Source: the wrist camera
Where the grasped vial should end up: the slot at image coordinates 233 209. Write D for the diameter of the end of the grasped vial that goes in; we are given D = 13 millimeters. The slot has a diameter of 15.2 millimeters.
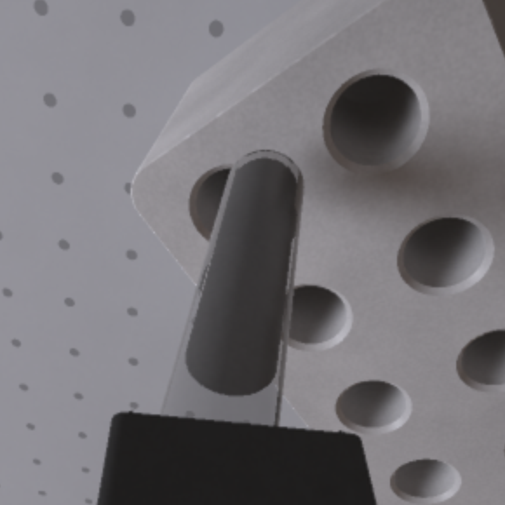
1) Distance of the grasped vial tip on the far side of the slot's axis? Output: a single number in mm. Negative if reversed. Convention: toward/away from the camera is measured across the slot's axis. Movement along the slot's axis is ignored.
-10.6
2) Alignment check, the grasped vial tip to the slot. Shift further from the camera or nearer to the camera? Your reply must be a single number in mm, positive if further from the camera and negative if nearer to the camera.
10.6
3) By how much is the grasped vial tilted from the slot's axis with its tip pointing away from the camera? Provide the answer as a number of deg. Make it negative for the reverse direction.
-3
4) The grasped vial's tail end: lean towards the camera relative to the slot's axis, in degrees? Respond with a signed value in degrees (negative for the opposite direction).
-3
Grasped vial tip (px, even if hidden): (266, 184)
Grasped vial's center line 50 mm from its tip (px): (225, 390)
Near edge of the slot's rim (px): (243, 172)
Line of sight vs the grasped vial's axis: 27°
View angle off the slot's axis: 26°
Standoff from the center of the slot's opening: 9.6 mm
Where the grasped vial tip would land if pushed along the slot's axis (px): (270, 162)
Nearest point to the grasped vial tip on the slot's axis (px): (226, 232)
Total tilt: 3°
